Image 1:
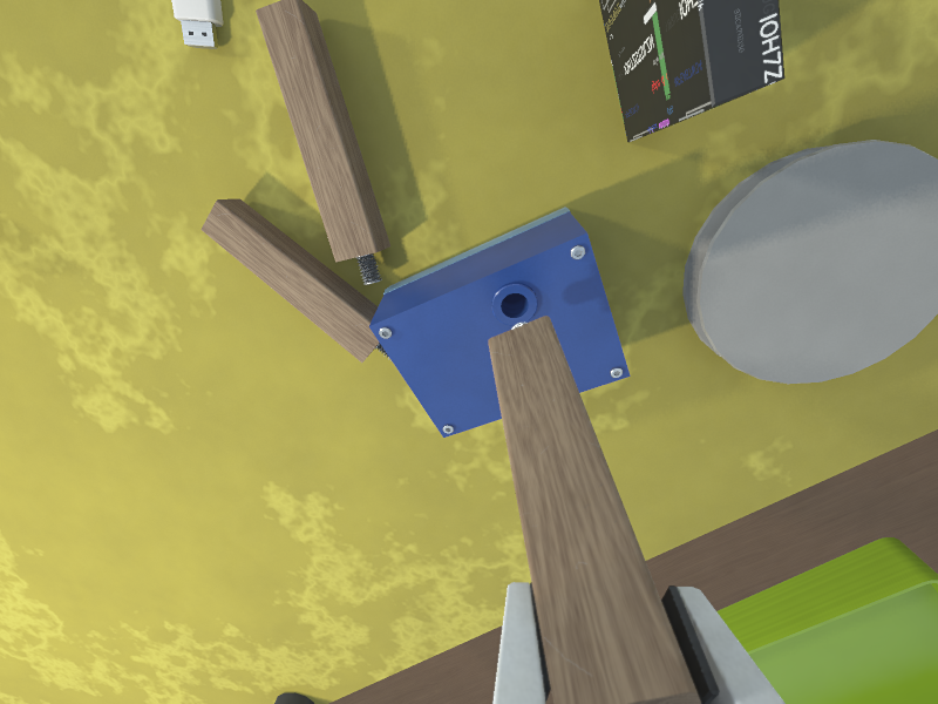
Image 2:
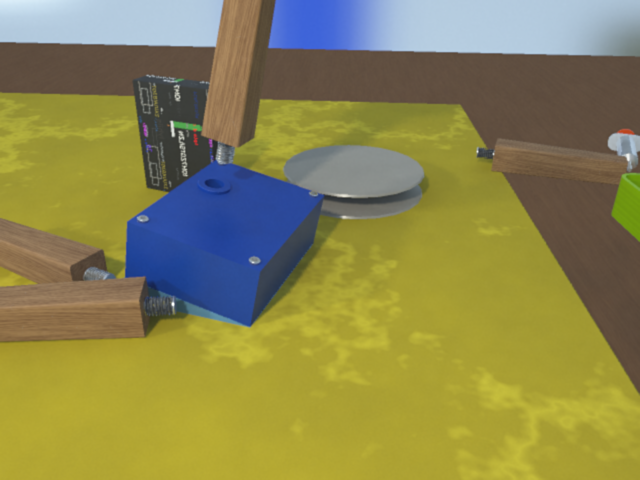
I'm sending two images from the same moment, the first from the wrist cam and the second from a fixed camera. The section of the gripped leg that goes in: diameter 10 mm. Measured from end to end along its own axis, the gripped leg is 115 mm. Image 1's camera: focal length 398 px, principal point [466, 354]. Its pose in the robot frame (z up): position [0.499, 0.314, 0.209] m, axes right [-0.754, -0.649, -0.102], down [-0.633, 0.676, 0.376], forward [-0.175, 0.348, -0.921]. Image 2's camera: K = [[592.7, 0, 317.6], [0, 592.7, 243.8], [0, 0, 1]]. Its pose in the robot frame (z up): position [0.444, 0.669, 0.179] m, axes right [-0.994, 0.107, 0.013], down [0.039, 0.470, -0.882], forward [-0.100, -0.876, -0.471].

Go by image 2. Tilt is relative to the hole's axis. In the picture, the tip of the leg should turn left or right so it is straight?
right
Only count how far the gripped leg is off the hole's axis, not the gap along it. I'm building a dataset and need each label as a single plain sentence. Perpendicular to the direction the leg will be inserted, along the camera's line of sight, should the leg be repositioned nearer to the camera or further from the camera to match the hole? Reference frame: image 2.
It should be repositioned further from the camera.
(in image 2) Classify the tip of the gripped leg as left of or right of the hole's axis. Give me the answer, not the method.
right
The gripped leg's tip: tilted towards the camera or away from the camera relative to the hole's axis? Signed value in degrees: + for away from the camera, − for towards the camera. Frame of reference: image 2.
-2
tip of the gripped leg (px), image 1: [522, 332]
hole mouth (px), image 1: [514, 305]
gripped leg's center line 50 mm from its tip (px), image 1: [548, 419]
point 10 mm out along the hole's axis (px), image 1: [516, 316]
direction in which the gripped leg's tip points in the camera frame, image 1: [-0.02, -0.53, 0.85]
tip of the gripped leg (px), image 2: [224, 160]
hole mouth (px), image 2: [214, 183]
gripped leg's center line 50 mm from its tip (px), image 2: [238, 72]
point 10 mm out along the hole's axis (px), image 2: [216, 168]
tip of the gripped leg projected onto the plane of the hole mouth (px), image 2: [221, 185]
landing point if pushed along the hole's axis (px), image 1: [518, 313]
